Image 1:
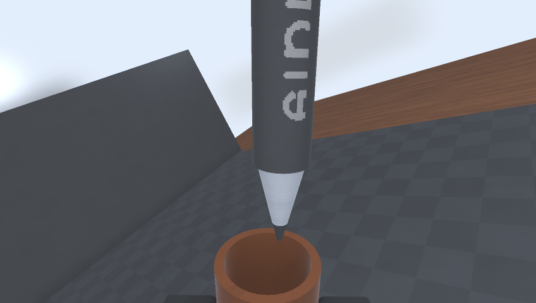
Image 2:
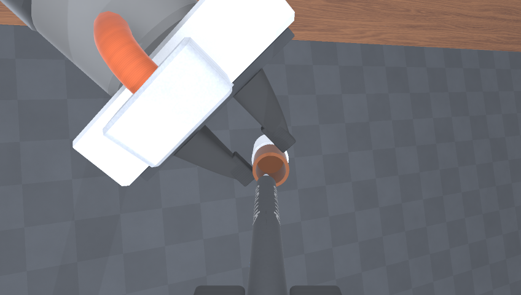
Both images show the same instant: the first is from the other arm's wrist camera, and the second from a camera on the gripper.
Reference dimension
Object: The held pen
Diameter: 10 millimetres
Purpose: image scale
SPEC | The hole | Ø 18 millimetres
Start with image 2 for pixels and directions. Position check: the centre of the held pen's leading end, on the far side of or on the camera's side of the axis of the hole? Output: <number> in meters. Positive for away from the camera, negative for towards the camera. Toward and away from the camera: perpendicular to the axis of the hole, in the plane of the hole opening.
0.000
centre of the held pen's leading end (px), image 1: [279, 239]
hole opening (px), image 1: [267, 259]
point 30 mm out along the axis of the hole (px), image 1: [268, 116]
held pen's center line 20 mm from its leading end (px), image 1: [281, 139]
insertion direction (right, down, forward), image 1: [-0.01, 0.95, 0.32]
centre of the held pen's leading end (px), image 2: [266, 174]
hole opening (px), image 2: [270, 170]
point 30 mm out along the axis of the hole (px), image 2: [272, 190]
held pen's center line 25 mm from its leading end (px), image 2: [266, 191]
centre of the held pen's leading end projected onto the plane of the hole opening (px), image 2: [265, 170]
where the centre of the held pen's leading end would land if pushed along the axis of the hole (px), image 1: [278, 265]
